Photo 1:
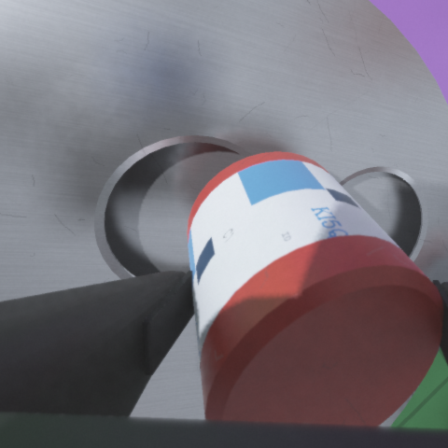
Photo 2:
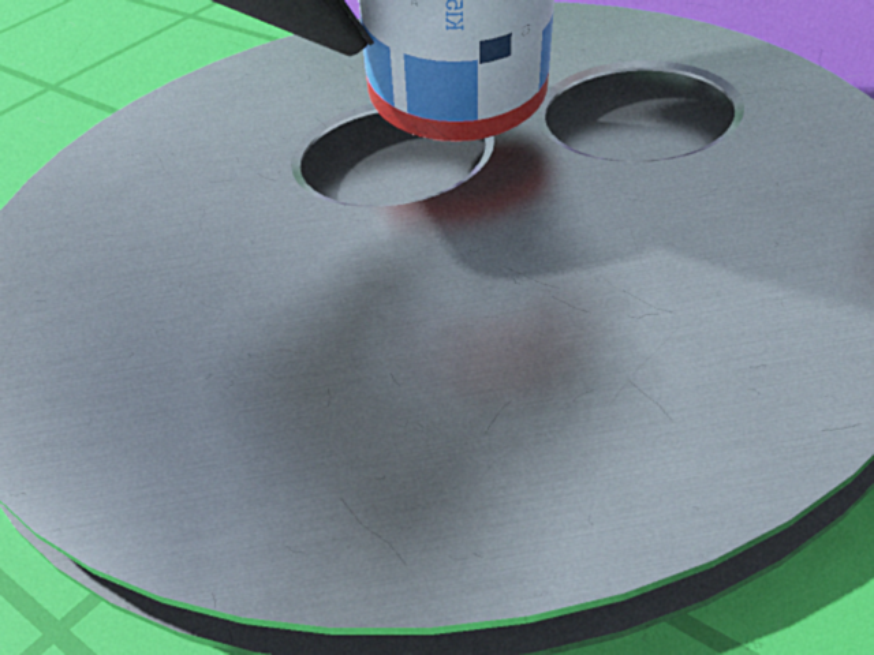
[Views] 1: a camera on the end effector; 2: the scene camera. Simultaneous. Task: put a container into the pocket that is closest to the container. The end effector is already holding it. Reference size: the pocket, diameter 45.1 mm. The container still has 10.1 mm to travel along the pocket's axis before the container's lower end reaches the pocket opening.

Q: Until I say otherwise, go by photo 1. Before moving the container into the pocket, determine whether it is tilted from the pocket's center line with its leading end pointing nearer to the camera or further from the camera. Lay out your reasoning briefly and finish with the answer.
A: Leading end at (268, 219)
50 mm back along its center line: (345, 381)
If it were straight, that would be at (344, 333)
The difference has a component of 47.3 px further from the camera
At about 4.91 px/mm, that's 47.3 / 4.91 = 9.6 mm
Its back end leans asin(9.6 / 50) = 11° that way, so its leading end points nearer to the camera
Answer: Nearer
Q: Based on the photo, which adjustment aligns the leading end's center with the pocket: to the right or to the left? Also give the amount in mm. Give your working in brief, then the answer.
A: Leading end at (268, 219), pocket at (196, 220)
Gap along the axis ≈ 10.1 mm
Pushed straight in, it lands at (261, 208)
Its miss has a component of 64.7 px to the right
Scale that way ≈ 3.55 px/mm
Offset = 64.7 / 3.55 = 18.2 mm
Answer: Left, 18.2 mm
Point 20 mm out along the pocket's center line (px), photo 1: (200, 250)
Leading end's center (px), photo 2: (457, 88)
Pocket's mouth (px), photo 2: (391, 148)
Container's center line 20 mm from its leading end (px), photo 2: (456, 14)
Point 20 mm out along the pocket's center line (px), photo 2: (379, 72)
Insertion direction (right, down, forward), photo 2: [0.11, 0.75, 0.65]
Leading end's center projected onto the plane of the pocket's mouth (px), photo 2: (462, 125)
